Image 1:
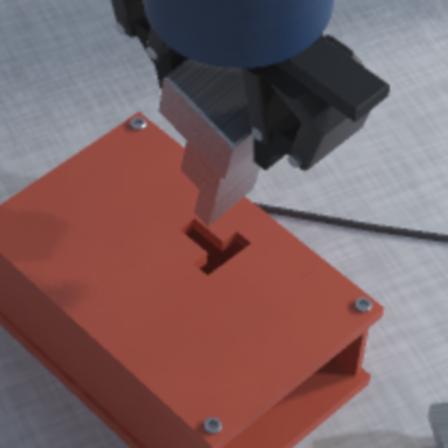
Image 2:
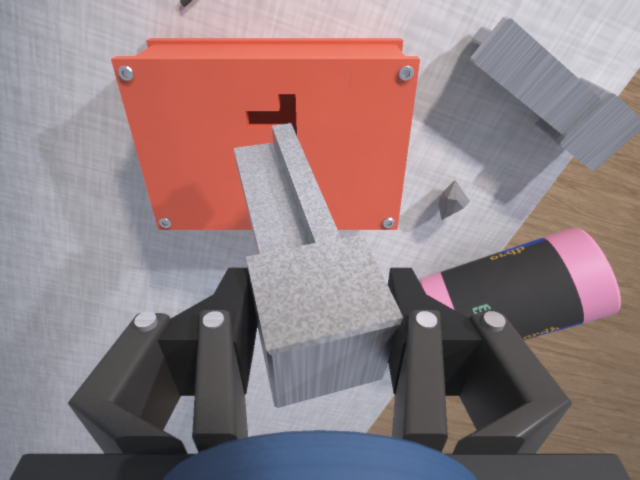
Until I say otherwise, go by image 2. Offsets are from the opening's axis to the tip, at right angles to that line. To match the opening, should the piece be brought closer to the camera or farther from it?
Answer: Closer
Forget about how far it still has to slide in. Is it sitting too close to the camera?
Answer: No
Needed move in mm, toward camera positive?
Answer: 1.2 mm
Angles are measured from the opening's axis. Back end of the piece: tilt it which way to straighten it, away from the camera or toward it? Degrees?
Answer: Toward the camera, 6°
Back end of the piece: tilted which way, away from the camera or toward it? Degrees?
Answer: Away from the camera, 6°
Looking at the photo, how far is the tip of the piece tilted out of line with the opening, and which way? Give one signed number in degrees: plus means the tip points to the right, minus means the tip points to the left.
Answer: -19°
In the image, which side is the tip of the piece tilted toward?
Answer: Left
